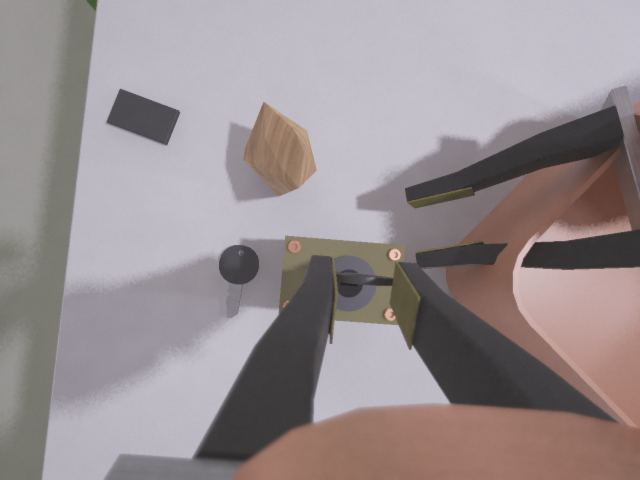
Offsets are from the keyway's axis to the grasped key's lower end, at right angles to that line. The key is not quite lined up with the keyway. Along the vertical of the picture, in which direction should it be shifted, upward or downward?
Downward
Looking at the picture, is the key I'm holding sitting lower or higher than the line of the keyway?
higher
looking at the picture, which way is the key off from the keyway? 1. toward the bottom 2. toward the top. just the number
2
